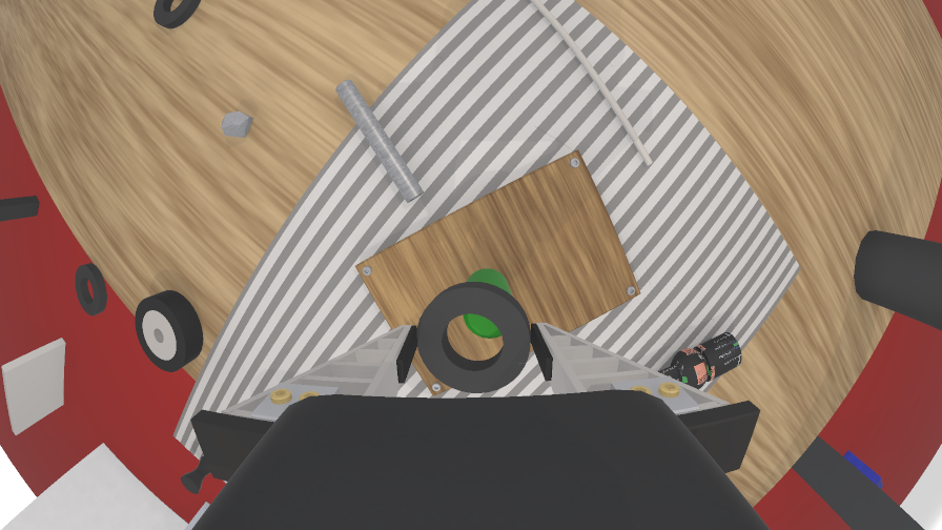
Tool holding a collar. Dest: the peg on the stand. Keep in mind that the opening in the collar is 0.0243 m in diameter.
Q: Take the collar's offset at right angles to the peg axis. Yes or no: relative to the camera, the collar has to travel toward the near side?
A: Yes
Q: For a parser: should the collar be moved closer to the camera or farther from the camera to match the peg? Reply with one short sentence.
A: It should be moved closer to the camera.
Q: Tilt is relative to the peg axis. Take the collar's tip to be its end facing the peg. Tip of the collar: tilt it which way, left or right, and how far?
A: 9° to the left
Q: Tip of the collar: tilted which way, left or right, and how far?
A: 9° to the right
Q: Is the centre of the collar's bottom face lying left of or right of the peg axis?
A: left
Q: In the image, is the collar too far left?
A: Yes
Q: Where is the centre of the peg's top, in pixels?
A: (490, 314)
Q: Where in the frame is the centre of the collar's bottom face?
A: (475, 334)
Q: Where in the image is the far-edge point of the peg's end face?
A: (491, 335)
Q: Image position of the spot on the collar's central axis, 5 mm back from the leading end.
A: (473, 338)
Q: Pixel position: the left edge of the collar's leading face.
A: (423, 334)
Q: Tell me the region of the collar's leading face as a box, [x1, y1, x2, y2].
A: [423, 281, 530, 382]
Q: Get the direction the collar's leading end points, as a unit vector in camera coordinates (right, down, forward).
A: [0.17, -0.20, 0.97]
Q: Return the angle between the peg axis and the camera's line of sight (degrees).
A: 18
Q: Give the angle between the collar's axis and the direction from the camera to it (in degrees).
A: 24
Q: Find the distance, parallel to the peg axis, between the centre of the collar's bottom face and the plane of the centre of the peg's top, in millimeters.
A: 3.8 mm
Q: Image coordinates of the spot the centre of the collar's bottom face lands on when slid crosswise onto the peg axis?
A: (490, 317)
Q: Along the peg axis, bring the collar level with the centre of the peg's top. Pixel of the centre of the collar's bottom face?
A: (475, 331)
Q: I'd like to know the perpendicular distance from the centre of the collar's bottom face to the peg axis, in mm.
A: 9.4
